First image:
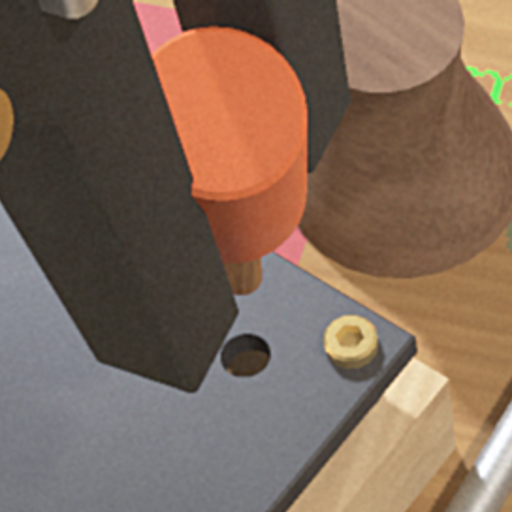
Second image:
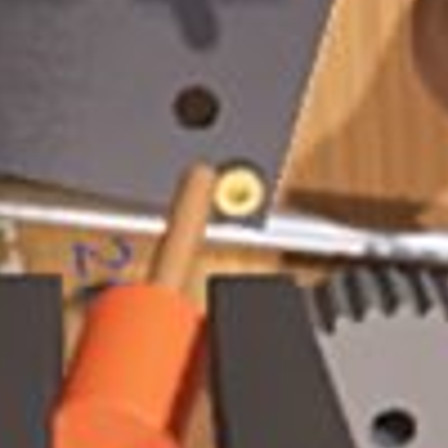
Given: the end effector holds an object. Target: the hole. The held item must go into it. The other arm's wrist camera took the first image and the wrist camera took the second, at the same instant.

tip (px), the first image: [240, 274]
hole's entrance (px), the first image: [245, 355]
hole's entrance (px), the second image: [196, 108]
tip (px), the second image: [200, 182]
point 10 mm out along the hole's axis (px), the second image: [199, 134]
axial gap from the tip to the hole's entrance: 18.2 mm
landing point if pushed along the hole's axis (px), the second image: [195, 131]
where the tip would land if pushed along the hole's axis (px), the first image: [268, 364]
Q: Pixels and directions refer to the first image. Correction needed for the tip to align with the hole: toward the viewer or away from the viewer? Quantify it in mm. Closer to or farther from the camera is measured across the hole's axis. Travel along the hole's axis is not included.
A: away, 2.1 mm
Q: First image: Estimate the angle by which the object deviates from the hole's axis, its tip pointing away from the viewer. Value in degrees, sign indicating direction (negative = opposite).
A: 20
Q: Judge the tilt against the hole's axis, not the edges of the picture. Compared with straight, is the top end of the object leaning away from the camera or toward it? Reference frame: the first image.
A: Toward
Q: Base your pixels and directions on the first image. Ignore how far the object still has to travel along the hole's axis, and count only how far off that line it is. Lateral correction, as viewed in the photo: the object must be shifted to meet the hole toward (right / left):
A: Left
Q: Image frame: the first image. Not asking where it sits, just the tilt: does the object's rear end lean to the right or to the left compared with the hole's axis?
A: right
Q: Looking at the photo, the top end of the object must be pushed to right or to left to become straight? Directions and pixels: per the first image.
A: left
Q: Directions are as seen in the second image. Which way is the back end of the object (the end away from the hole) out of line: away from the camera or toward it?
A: Away from the camera
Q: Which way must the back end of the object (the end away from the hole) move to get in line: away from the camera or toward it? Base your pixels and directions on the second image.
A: Toward it
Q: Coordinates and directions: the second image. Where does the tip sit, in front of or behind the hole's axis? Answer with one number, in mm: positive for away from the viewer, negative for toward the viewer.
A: 3.1
